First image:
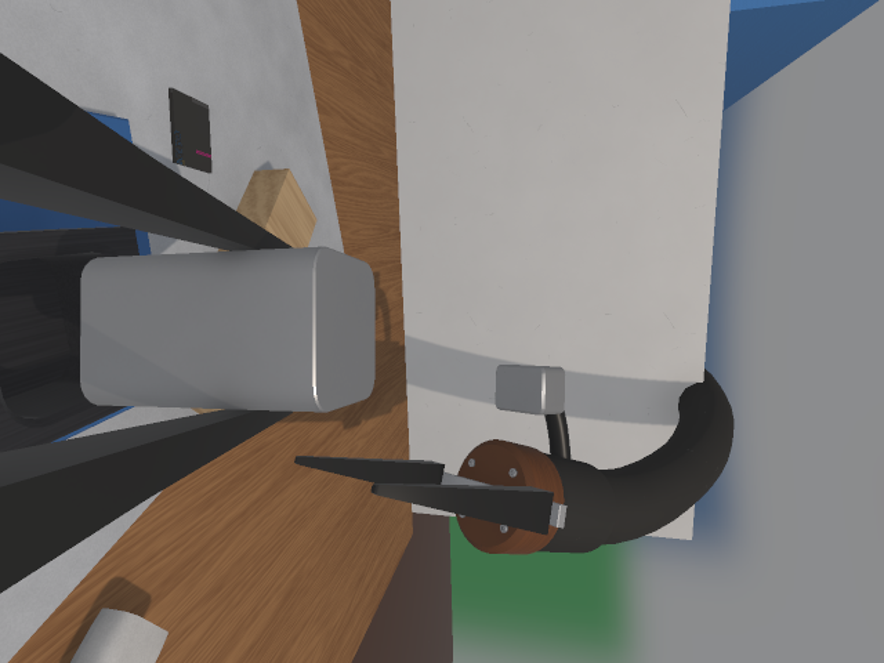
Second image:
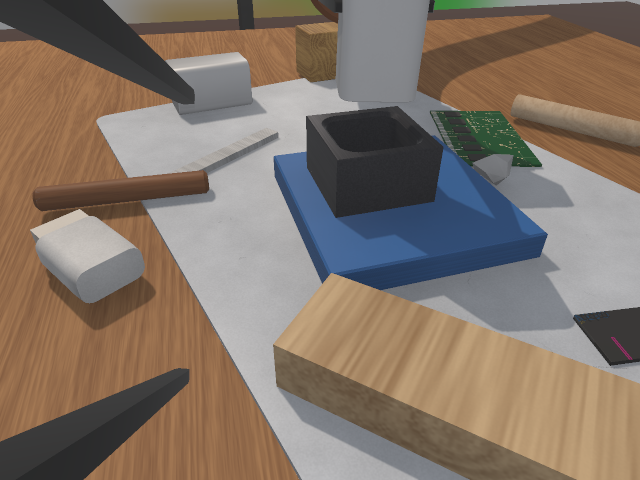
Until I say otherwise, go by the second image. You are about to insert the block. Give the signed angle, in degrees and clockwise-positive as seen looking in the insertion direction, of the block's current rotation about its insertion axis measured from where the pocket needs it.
+14°
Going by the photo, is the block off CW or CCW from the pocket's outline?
It's off 14° CW.
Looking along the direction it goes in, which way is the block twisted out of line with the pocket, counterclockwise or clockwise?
It's twisted 14° clockwise out of line.
